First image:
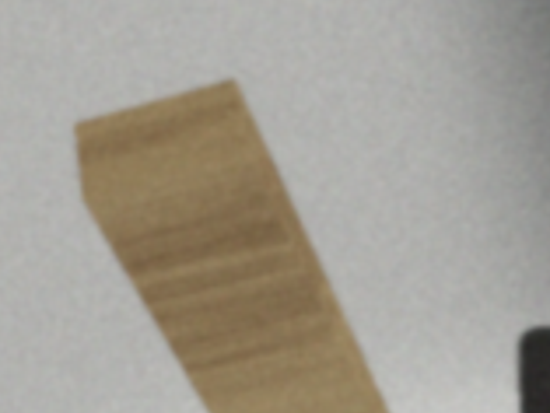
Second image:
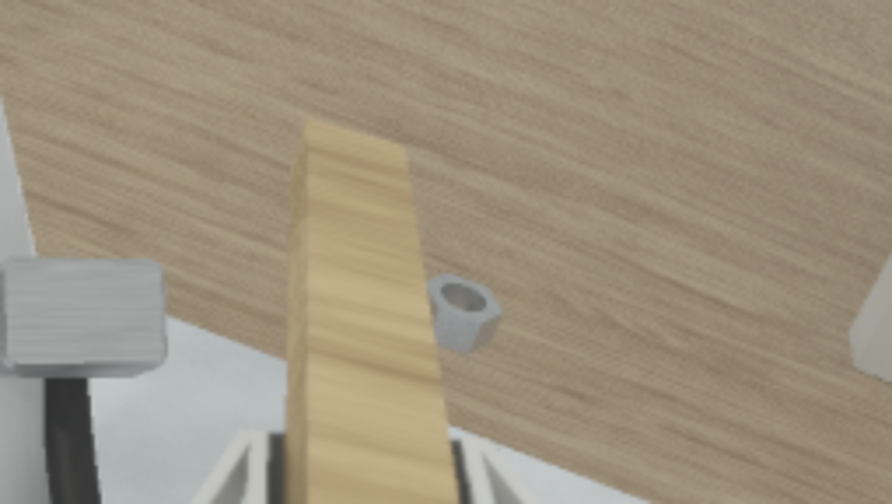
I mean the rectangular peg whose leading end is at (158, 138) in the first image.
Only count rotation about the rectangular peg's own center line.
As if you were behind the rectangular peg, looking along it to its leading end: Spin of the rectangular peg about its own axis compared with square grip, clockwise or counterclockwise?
Clockwise
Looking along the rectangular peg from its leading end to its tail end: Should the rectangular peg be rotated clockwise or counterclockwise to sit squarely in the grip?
Clockwise
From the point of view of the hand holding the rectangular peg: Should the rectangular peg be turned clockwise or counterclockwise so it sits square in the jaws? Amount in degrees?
14° counterclockwise
